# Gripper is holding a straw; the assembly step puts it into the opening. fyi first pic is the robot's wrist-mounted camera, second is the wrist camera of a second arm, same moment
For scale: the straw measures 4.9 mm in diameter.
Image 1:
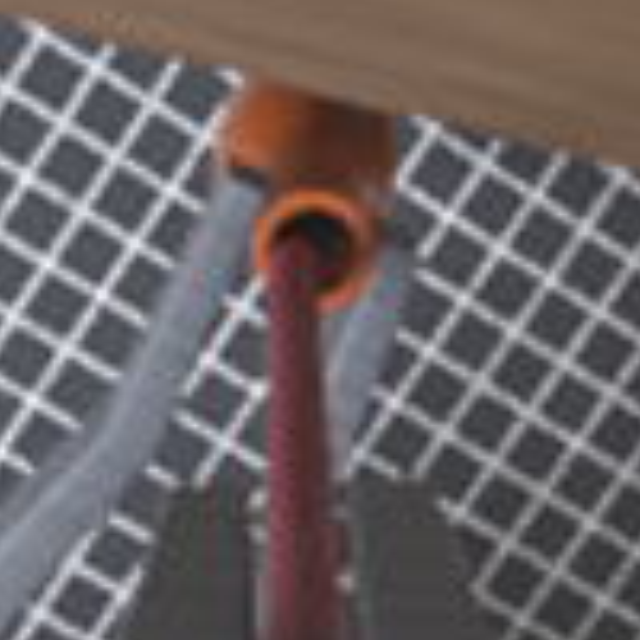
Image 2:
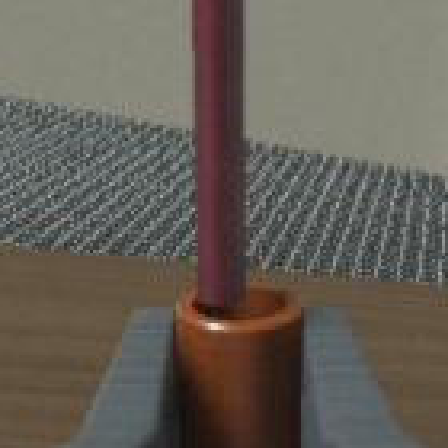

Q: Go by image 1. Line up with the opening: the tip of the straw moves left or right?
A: right
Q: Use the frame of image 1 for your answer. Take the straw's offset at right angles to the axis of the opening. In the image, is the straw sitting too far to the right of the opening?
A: No
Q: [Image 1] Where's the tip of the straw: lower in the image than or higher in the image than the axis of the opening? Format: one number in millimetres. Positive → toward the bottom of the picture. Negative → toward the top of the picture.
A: 0.8
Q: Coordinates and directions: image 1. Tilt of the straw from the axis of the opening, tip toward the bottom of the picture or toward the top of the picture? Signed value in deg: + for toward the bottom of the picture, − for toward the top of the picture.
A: 0
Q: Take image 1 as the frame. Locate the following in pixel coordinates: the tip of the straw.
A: [292, 262]
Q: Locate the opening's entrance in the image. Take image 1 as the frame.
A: [313, 252]
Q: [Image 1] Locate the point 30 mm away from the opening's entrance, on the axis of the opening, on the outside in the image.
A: [318, 316]
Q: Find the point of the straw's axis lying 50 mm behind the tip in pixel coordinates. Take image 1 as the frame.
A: [295, 381]
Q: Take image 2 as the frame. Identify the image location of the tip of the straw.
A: [221, 296]
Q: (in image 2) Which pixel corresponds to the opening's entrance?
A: [239, 303]
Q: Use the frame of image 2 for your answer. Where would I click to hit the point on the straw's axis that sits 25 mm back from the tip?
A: [218, 44]
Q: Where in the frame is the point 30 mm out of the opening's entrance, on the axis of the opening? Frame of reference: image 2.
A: [238, 1]
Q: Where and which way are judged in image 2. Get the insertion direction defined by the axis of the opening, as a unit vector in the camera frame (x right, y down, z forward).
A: [0.01, 0.95, 0.32]
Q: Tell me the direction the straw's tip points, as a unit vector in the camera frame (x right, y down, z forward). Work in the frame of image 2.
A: [0.01, 0.95, 0.31]
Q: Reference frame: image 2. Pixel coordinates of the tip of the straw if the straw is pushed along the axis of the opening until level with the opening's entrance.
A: [221, 308]
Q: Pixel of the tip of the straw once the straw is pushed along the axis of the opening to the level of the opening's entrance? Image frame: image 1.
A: [291, 259]
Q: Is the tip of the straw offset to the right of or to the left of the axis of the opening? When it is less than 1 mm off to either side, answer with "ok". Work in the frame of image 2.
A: left
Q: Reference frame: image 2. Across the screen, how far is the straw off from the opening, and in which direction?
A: 1.8 mm to the left
